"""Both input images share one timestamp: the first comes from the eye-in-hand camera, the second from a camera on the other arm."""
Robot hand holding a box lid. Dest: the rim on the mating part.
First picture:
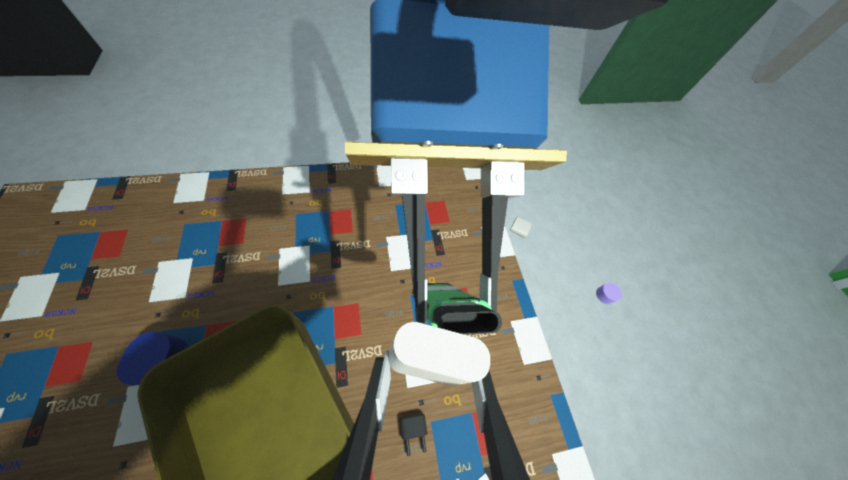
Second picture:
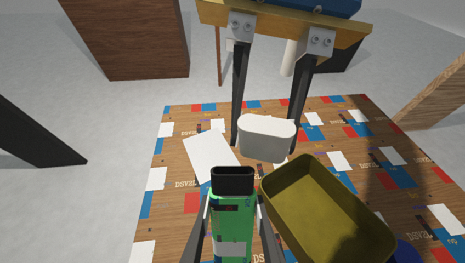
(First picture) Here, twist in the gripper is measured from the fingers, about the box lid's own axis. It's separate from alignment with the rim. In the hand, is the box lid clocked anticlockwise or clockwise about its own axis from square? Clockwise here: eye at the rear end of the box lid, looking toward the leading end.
clockwise
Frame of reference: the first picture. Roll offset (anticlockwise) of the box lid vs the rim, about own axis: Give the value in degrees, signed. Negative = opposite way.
-17
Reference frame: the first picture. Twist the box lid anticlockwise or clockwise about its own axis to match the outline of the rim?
anticlockwise
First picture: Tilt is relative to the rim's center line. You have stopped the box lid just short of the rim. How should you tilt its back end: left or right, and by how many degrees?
Left, 3°
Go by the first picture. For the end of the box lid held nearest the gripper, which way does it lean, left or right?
right
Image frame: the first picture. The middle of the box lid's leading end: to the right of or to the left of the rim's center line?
left
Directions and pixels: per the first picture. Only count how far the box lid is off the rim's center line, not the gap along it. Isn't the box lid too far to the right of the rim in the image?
No
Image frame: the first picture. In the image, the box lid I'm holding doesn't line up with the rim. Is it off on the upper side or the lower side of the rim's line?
lower
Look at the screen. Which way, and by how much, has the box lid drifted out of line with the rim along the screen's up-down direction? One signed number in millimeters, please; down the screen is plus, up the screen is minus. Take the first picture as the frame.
+13.5 mm
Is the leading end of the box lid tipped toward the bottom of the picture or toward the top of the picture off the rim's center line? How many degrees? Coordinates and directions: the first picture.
down, 26°
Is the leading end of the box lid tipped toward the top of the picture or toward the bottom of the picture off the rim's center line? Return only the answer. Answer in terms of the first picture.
down
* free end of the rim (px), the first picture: (471, 323)
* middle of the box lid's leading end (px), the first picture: (426, 361)
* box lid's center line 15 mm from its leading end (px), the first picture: (434, 356)
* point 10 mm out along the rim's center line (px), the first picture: (478, 329)
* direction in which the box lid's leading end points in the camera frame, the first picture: [-0.17, 0.47, 0.87]
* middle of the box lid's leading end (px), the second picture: (261, 152)
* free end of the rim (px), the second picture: (232, 170)
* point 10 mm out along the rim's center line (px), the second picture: (232, 156)
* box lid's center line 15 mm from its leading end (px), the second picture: (263, 139)
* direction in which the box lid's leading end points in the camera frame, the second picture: [0.06, 0.64, 0.76]
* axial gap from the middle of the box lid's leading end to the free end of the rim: 4.9 mm
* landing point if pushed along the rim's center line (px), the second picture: (261, 158)
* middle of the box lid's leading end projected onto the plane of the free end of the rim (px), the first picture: (425, 357)
